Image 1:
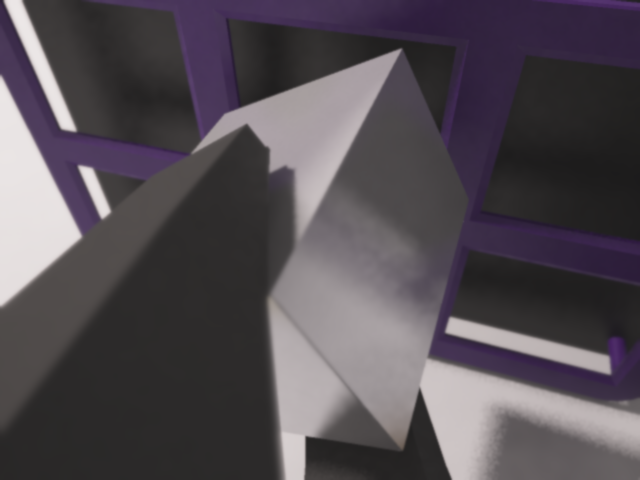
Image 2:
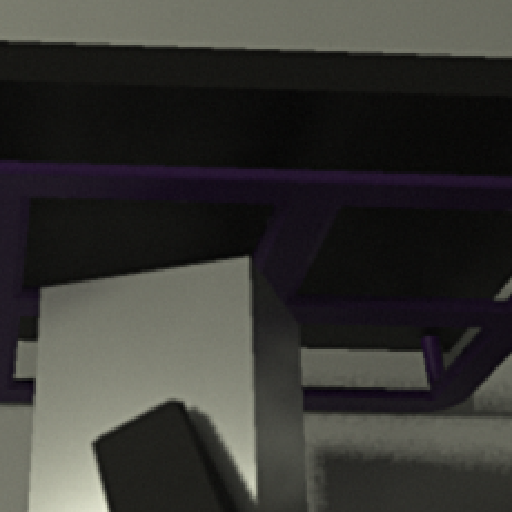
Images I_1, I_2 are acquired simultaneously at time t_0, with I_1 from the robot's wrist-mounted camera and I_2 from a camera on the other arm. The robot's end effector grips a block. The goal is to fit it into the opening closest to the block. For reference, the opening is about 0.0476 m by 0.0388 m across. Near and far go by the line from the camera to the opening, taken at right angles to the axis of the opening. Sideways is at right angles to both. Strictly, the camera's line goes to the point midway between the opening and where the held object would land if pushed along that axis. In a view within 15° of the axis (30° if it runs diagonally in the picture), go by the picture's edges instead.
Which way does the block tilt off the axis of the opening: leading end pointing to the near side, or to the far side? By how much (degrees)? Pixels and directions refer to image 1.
4.2° to the near side
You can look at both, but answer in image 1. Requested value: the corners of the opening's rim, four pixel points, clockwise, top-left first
(223, 20), (455, 49), (426, 206), (245, 170)
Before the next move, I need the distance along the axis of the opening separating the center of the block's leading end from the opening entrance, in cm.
1.1
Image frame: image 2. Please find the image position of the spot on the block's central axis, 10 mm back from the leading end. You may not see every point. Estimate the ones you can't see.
(172, 352)
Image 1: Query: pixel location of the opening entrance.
(332, 120)
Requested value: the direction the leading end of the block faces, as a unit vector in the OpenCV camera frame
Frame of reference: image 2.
[0.06, -0.89, 0.46]
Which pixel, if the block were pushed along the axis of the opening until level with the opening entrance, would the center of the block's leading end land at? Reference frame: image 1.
(357, 125)
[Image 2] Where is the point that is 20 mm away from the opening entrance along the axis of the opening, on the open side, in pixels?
(145, 343)
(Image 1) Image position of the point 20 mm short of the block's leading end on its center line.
(306, 221)
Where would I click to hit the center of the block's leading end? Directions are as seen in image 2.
(172, 306)
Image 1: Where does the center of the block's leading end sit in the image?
(342, 154)
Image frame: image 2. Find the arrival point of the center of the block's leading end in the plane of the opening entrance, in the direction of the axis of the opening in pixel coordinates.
(169, 256)
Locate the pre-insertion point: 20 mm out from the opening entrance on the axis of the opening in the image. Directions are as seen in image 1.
(302, 173)
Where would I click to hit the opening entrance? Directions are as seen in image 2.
(141, 254)
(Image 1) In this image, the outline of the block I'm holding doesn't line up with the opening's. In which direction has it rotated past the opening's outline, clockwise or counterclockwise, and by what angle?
Counterclockwise, 29.1°.
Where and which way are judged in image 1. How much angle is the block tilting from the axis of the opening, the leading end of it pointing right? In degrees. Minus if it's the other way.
1.2
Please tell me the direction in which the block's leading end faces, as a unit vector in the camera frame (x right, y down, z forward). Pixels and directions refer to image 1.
[0.36, -0.71, 0.61]
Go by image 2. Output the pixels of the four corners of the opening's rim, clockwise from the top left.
(30, 201), (278, 209), (238, 300), (22, 294)
